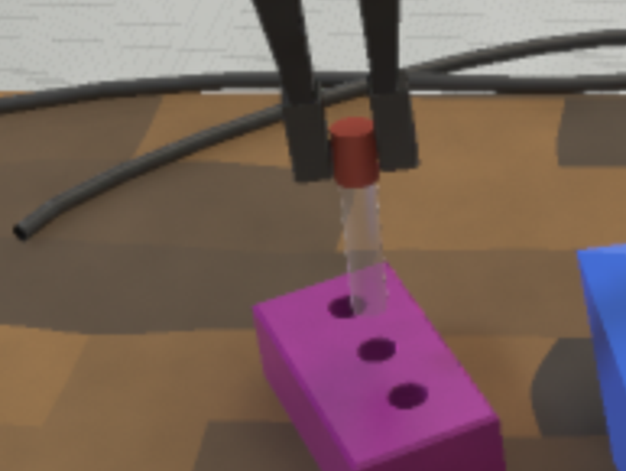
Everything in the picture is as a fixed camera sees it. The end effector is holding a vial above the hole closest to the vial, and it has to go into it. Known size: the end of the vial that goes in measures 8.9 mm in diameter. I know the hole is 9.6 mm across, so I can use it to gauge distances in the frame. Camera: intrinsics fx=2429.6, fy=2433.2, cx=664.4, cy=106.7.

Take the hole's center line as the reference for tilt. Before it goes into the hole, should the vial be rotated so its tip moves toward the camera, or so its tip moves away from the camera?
It should be rotated so its tip moves away from the camera.

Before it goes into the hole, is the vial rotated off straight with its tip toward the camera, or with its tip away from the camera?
It's rotated with its tip toward the camera.

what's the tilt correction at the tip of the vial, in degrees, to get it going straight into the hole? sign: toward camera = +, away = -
-6.3°

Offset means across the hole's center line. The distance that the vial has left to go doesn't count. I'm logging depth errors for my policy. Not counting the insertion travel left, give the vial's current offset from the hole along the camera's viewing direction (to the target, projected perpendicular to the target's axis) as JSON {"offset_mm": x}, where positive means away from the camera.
{"offset_mm": -3.2}

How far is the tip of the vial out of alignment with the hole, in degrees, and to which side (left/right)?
2.8 degrees, left

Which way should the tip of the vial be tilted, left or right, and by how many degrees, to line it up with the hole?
Right, 2.8 degrees

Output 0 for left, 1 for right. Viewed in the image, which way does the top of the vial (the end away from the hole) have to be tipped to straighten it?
0
